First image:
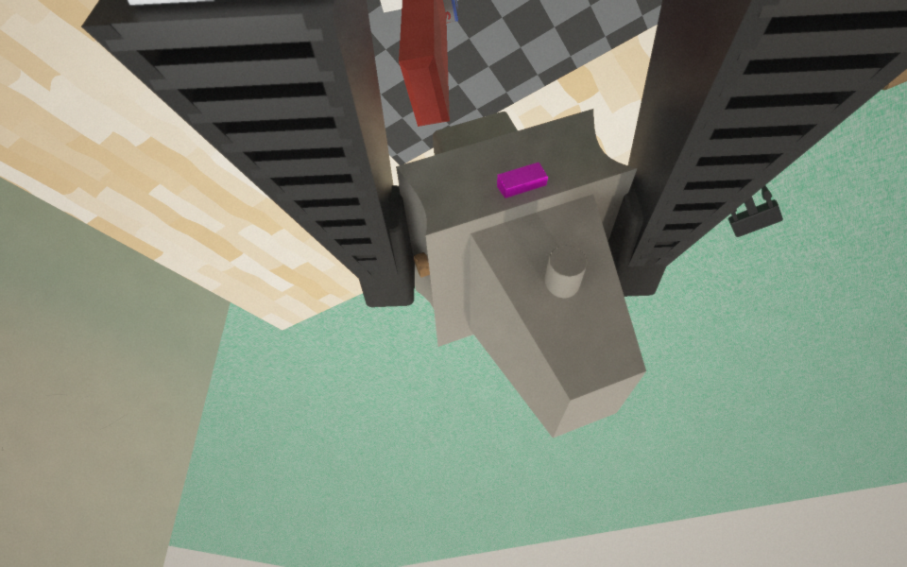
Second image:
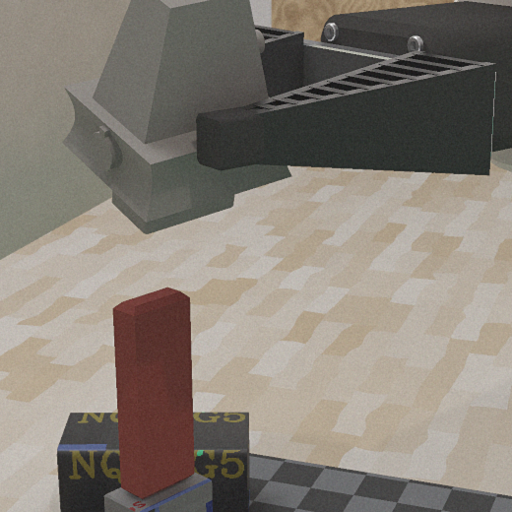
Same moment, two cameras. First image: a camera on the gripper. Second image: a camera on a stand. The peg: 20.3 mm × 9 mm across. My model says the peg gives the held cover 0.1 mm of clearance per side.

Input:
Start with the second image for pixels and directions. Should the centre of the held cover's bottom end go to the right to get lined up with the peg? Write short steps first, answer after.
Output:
Leading end at (173, 204), peg at (151, 296)
Gap along the axis ≈ 28.1 mm
Pushed straight on, it lands at (176, 305)
Its miss has a component of 24.2 px to the right
Scale that way ≈ 3.71 px/mm
Offset = 24.2 / 3.71 = 6.5 mm
Answer: No
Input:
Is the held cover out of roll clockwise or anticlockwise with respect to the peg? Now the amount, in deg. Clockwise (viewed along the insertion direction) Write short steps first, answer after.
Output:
Across its leading end, its midline runs from (127, 218) to (216, 191)
Matched to the peg, that would run from (132, 222) to (212, 187)
So it's rolled about 8° clockwise
Answer: 8 deg clockwise
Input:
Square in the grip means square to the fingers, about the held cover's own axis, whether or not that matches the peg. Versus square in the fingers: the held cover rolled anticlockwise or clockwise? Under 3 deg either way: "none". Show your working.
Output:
Across its leading end, its midline runs from (127, 218) to (216, 191)
Square in the fingers, that would run from (127, 219) to (216, 190)
So it's rolled about 1° clockwise
Answer: none
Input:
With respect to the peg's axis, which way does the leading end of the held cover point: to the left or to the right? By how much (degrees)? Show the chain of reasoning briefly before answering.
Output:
Leading end at (173, 204)
50 mm back along its center line: (189, 30)
If it were straight, that would be at (167, 9)
The difference has a component of 20.1 px to the right
At about 4.14 px/mm, that's 20.1 / 4.14 = 4.9 mm
Its tail end leans asin(4.9 / 50) = 6° that way, so its leading end points to the left
Answer: 6 deg left
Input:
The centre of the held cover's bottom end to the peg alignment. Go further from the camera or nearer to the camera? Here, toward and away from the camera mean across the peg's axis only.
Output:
Further
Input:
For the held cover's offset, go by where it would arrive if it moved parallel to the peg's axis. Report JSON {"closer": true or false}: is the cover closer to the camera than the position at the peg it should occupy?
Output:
{"closer": true}
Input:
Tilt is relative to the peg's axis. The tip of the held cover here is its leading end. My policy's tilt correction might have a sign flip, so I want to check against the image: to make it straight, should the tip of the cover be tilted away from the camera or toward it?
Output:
The tip should be tilted toward the camera.
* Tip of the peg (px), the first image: (425, 97)
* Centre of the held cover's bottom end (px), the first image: (469, 166)
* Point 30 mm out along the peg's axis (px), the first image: (424, 177)
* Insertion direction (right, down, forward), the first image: [-0.02, -0.81, 0.59]
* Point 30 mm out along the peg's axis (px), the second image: (147, 190)
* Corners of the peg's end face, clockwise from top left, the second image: (122, 301), (167, 287), (180, 291), (134, 306)
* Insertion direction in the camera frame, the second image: [0.00, 0.95, 0.33]
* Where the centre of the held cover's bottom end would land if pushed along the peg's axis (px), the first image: (465, 91)
